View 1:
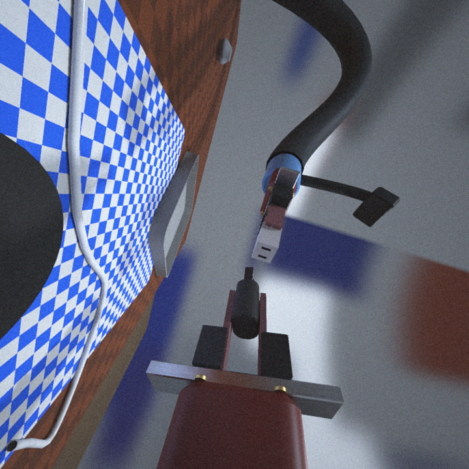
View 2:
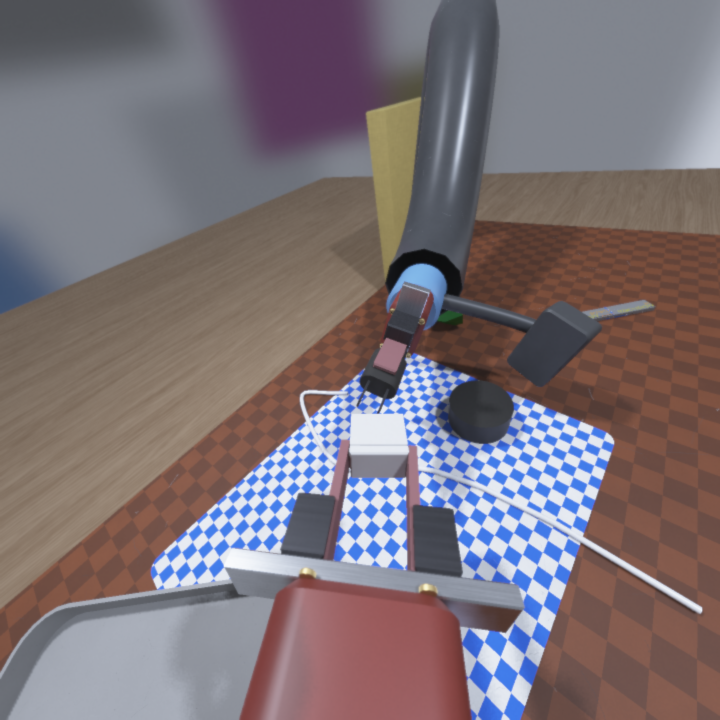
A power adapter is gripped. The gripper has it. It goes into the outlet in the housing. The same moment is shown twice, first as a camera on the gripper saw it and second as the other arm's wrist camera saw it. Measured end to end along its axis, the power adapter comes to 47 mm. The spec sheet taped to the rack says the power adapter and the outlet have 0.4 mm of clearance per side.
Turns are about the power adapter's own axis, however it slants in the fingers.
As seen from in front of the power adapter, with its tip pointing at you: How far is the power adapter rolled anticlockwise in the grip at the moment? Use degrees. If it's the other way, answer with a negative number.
-5.1

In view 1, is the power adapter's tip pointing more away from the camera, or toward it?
away
